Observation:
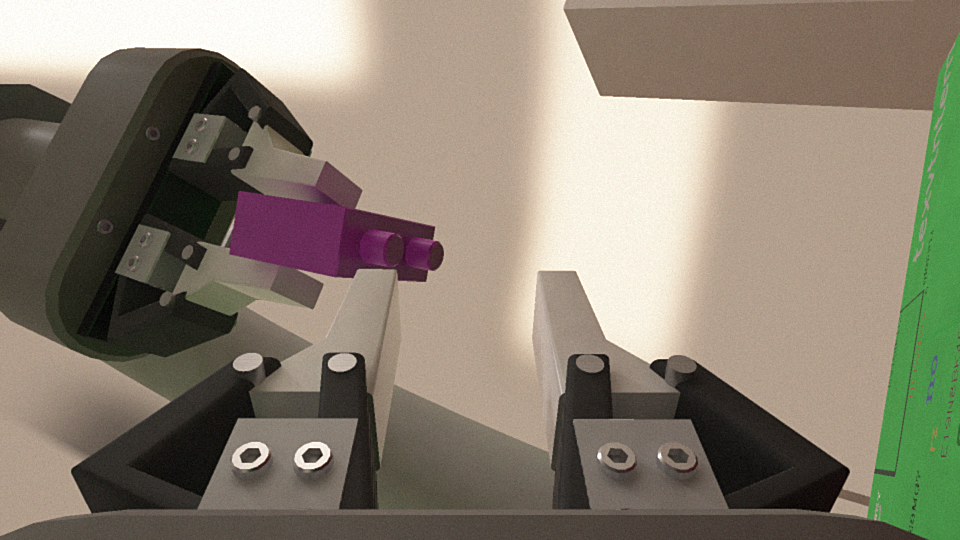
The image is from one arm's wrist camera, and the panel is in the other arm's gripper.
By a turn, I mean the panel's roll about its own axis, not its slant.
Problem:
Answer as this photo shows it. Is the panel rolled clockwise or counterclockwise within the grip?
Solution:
counterclockwise
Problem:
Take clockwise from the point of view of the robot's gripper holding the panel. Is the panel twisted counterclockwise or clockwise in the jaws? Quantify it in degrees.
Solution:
clockwise, 17 degrees
